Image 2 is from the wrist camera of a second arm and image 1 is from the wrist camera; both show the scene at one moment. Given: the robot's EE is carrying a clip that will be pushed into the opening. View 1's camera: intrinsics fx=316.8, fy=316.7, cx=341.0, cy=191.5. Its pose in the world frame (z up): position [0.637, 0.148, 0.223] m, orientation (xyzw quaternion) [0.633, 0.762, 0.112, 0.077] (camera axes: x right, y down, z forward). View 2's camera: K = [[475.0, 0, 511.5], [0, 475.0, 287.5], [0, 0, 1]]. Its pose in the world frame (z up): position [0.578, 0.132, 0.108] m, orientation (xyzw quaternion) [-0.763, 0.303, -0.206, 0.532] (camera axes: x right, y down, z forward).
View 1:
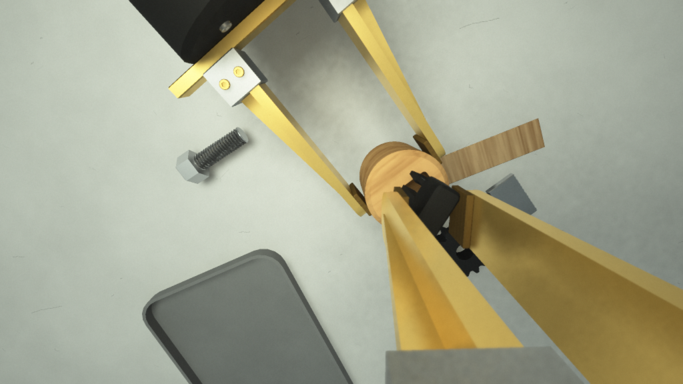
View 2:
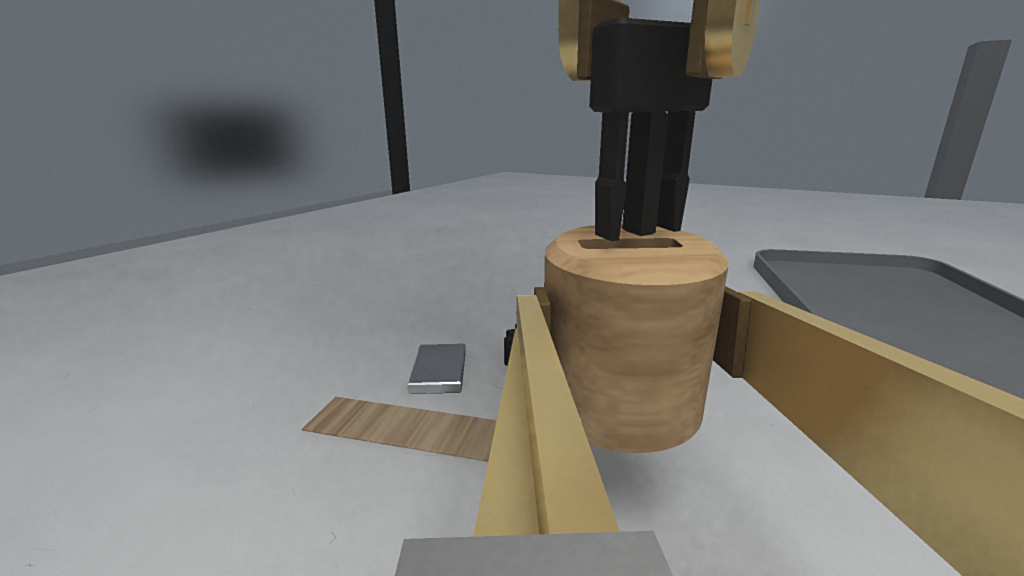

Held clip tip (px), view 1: [406, 191]
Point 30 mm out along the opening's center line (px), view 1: [427, 211]
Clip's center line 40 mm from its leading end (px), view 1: [431, 220]

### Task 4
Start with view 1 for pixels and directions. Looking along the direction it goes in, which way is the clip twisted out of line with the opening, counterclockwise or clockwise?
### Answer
It's twisted 24° counterclockwise out of line.

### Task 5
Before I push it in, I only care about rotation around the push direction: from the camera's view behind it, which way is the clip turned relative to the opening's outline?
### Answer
Counterclockwise
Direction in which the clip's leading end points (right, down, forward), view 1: [-0.01, -0.25, 0.97]

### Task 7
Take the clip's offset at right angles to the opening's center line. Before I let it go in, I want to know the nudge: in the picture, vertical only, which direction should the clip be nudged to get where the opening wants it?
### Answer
Down

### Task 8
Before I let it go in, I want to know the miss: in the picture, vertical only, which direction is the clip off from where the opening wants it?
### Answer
Up
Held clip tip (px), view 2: [638, 232]
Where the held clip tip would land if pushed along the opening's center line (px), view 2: [637, 245]
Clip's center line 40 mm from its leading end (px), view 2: [657, 27]
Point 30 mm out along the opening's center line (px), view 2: [641, 101]
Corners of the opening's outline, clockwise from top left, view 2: [576, 239], [673, 237], [685, 247], [582, 249]
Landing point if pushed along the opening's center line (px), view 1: [405, 189]
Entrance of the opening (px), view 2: [629, 243]

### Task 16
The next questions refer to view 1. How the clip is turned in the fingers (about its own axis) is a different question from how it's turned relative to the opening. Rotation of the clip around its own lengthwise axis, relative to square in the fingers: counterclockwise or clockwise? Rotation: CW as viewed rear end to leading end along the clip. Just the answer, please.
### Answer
Clockwise
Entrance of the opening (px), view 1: [409, 191]
